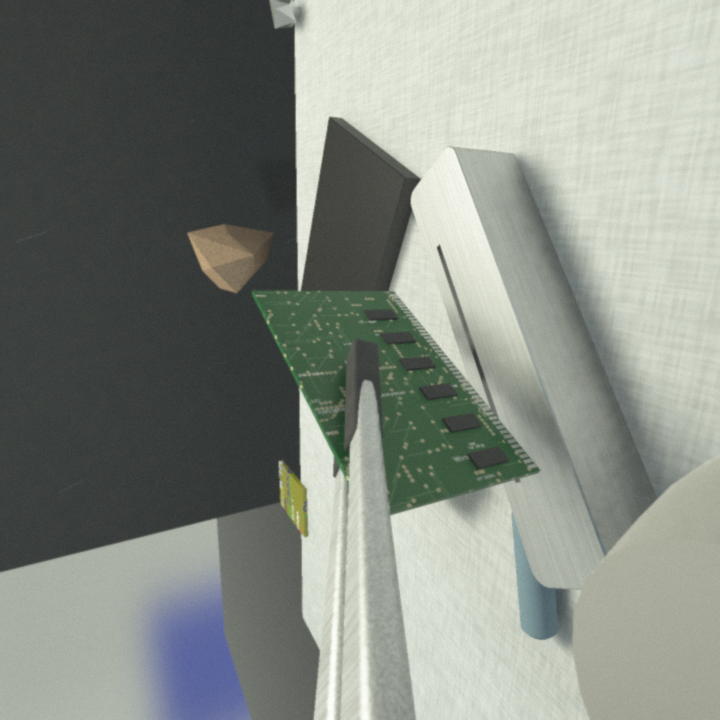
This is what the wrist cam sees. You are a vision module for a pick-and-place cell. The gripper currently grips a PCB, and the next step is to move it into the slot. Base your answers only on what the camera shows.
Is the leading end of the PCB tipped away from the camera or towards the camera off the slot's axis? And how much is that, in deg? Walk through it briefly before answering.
If it were straight, the PCB would be seen about 52° from end-on
It's seen about 47° from end-on
Its tail end leans 52 - 47 = 5° towards the camera, so its leading end points away from the camera
=> away, 5°

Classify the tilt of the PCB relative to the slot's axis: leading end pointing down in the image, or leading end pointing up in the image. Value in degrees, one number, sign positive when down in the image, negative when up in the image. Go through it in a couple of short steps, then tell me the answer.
Leading end at (455, 367)
50 mm back along its center line: (336, 379)
If it were straight, that would be at (331, 386)
The difference has a component of 5.5 px up in the image
At about 3.15 px/mm, that's 5.5 / 3.15 = 1.7 mm
Its tail end leans asin(1.7 / 50) = 2° that way, so its leading end points down in the image
=> 2

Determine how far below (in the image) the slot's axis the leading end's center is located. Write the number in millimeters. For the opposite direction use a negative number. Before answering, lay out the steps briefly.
Leading end at (455, 367), slot at (475, 355)
Gap along the axis ≈ 9.9 mm
Pushed straight in, it lands at (476, 364)
Its miss has a component of 9.1 px down in the image
Scale that way ≈ 2.66 px/mm
Offset = 9.1 / 2.66 = 3.4 mm
=> 3.4

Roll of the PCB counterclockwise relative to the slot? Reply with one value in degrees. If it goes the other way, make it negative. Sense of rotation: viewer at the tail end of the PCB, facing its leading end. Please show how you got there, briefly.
Across its leading end, its midline runs from (397, 296) to (534, 465)
Matched to the slot, that would run from (421, 260) to (493, 490)
So it's rolled about 27° counterclockwise
=> 27

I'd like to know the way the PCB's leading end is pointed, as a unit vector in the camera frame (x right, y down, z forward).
[0.85, -0.07, 0.52]

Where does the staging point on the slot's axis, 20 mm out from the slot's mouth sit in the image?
(431, 361)

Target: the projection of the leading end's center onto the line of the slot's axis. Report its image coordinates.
(454, 358)
